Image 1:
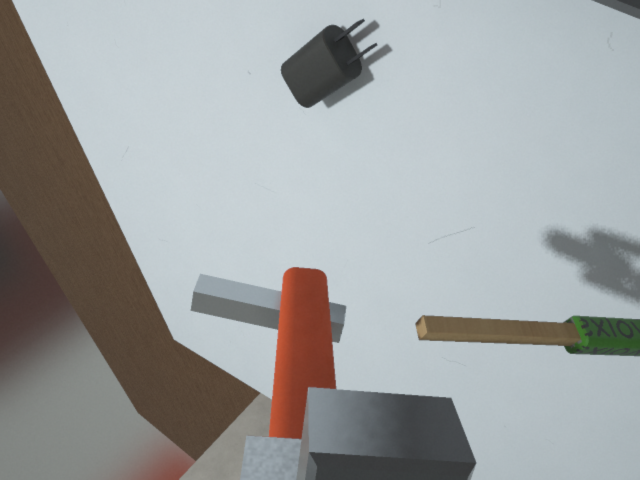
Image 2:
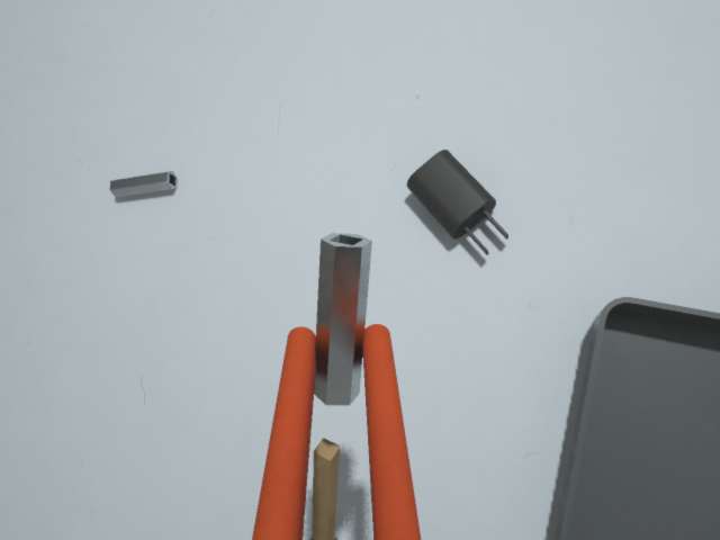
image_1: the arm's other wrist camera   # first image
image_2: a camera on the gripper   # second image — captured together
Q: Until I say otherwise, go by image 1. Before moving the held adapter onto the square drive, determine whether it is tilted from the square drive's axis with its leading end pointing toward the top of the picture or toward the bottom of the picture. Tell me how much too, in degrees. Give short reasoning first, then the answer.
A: Leading end at (341, 324)
30 mm back along its center line: (245, 303)
If it were straight, that would be at (243, 319)
The difference has a component of 16.9 px toward the top of the picture
At about 3.41 px/mm, that's 16.9 / 3.41 = 5.0 mm
Its back end leans asin(5.0 / 30) = 10° that way, so its leading end points toward the bottom of the picture
Answer: 10° down
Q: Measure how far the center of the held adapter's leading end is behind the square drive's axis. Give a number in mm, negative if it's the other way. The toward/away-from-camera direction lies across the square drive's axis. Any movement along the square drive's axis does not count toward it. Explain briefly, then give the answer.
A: Image 1: leading end at (341, 324), square drive at (420, 327)
Image 2: leading end at (336, 394), square drive at (326, 448)
Let g be the gap along the axis, d the offset away from image 1's camera, and s the offset downward in image 1
s ≈ 0.0 mm
In image 1 it looks 23.5 mm out along the axis: 0.89 g + 0.46 d = 23.5
In image 2 it looks 2.1 mm across the axis (right is positive): -0.58 d - 0.81 s = 2.1
Solving: g = 28.3 mm, d = -3.6 mm
Answer: -3.6
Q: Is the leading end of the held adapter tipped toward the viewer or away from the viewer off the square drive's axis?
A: toward
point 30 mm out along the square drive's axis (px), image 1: (333, 323)
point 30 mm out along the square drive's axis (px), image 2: (329, 382)
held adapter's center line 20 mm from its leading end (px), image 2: (340, 329)
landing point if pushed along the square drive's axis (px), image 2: (333, 457)
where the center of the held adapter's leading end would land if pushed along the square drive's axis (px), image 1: (426, 328)
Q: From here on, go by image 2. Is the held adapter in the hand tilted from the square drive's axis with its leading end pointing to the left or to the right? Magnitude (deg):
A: 1° left
